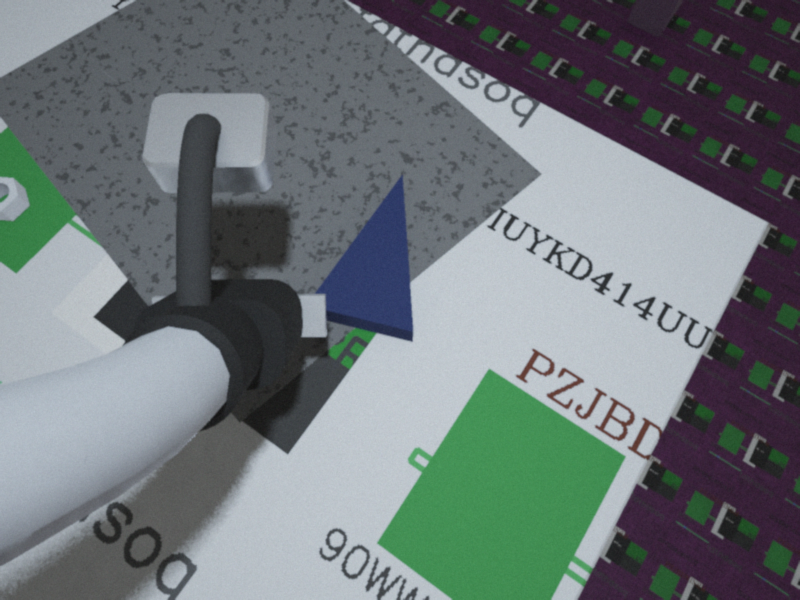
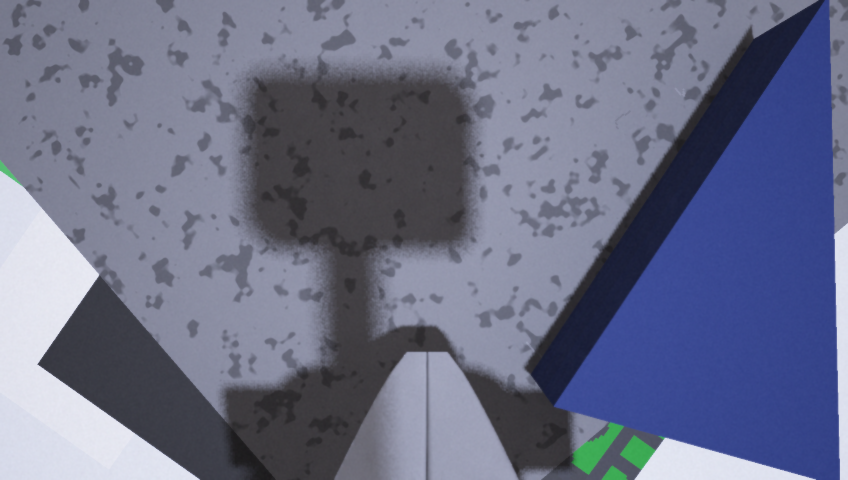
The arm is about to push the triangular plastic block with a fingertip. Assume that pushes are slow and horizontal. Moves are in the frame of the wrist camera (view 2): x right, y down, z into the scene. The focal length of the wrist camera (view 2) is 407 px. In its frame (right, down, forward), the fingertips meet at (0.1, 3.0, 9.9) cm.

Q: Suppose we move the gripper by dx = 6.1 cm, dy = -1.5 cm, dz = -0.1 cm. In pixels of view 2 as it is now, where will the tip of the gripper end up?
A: (679, 300)

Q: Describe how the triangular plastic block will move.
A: It slides, and turns counterclockwise by about 30° (seen from above).
